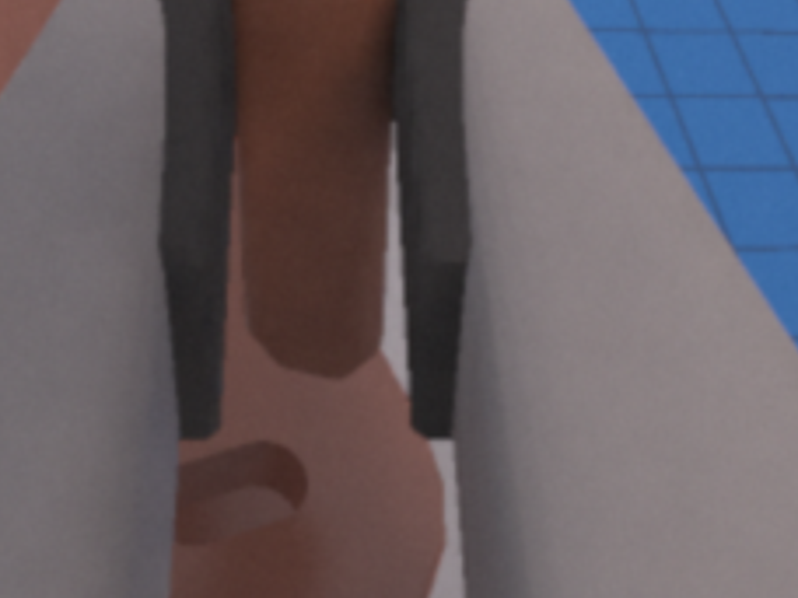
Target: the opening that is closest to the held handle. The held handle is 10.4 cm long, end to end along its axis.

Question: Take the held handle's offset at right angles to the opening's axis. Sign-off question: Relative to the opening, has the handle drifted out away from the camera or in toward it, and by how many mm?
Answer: Out away from the camera, 5 mm

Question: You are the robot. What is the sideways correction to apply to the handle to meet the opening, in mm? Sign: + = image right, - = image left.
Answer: -5 mm

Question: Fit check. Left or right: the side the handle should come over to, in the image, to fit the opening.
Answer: Left

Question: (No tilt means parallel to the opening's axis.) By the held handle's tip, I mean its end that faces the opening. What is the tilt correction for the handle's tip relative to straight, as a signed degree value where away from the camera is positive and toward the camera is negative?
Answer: -4°

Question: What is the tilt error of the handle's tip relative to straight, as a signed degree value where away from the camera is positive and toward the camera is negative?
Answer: +4°

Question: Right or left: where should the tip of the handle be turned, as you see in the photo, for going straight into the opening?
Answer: left

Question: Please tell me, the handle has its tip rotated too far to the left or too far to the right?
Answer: Too far to the right.

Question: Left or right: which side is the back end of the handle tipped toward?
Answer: Left

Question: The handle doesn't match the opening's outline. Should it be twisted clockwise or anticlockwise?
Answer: anticlockwise

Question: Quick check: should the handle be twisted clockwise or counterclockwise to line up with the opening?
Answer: counterclockwise
